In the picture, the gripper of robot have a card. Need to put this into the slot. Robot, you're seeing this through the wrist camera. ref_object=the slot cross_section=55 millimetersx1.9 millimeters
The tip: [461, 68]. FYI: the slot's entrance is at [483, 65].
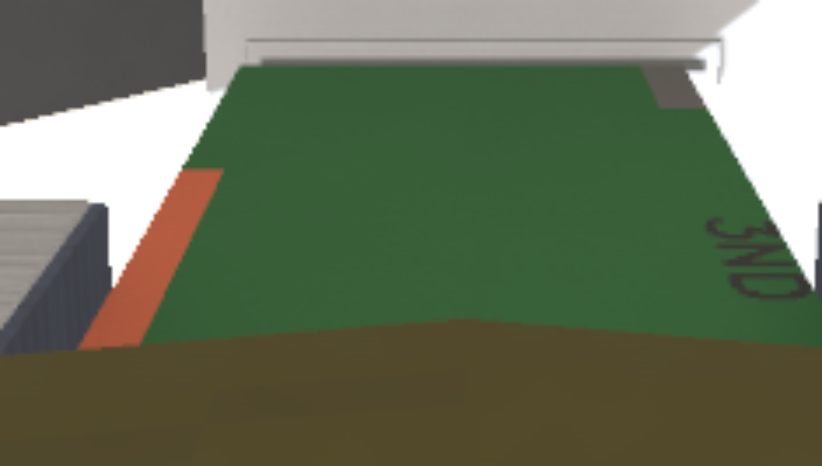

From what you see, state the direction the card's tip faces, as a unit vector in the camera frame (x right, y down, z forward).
[0.00, -0.20, 0.98]
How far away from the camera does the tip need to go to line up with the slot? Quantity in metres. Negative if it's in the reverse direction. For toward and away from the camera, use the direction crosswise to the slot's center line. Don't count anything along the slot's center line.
0.0002
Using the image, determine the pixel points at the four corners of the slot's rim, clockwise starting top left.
[264, 57], [702, 57], [701, 72], [264, 72]
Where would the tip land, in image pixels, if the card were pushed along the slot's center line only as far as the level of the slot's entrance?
[461, 64]
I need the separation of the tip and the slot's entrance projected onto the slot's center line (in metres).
0.0016
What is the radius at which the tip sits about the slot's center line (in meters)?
0.0027
